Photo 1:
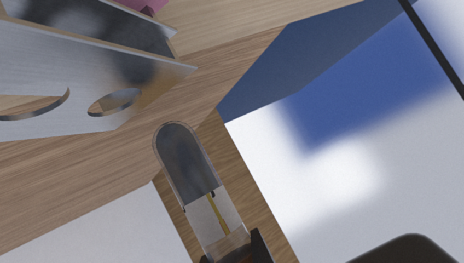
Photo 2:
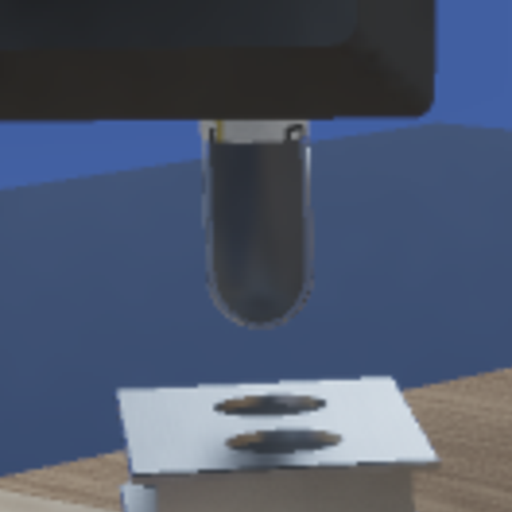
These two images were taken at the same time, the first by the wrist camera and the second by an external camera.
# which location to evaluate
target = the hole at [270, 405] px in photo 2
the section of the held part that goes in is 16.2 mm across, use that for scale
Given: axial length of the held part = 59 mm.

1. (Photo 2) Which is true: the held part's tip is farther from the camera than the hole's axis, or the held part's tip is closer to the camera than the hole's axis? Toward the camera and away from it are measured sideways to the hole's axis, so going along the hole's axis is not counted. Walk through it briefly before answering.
Photo 2: tip at (261,326), hole at (270,405)
Photo 1: tip at (165,123), hole at (115,103)
Let g be the gap along the axis, d the offset away from photo 2's camera, and s the offset to the right in photo 2
s ≈ -0.8 mm
In photo 2 it looks 11.9 mm out along the axis: 0.98 g + 0.19 d = 11.9
In photo 1 it looks 12.1 mm across the axis (right is positive): 0.56 d - 0.83 s = 12.1
Solving: g = 8.2 mm, d = 20.4 mm
So: farther
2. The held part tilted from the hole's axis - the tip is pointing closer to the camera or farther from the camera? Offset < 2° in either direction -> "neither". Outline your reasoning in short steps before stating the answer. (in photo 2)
If it were straight, the held part would be seen about 80° from end-on
It's seen about 80° from end-on
Its back end leans 80 - 80 = 0°
So: neither
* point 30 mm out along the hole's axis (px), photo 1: (160,191)
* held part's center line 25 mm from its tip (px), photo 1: (197,185)
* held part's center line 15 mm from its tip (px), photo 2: (258,228)
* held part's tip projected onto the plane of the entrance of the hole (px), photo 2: (263,379)
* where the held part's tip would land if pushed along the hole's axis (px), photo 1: (155,104)
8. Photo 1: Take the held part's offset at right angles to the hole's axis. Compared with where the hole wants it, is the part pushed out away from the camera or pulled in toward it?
Pushed out
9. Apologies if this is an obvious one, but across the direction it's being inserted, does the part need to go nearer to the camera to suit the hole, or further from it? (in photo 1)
nearer
